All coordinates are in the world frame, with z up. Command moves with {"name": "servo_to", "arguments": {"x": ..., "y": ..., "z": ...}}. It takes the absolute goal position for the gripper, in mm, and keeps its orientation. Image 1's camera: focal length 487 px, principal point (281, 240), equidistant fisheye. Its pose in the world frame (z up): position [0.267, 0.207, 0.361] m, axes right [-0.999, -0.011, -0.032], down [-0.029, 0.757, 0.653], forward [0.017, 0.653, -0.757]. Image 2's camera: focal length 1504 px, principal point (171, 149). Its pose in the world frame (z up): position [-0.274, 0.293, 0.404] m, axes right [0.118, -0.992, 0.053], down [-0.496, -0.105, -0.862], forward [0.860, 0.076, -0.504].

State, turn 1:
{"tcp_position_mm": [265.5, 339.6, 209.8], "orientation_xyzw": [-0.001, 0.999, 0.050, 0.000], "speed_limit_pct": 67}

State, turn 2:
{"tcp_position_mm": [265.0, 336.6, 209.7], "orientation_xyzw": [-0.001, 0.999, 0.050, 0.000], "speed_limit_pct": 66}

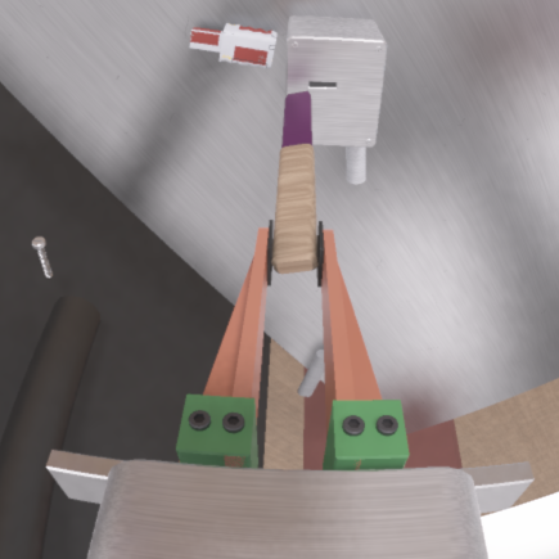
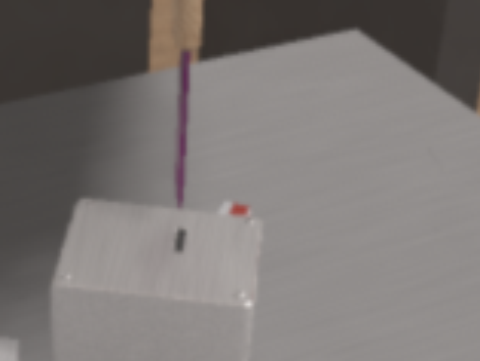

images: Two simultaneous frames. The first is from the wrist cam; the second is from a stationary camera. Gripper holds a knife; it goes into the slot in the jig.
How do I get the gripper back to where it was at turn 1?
{"name": "servo_to", "arguments": {"x": 265.5, "y": 339.6, "z": 209.8}}

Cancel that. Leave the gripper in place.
{"name": "servo_to", "arguments": {"x": 265.0, "y": 336.6, "z": 209.7}}
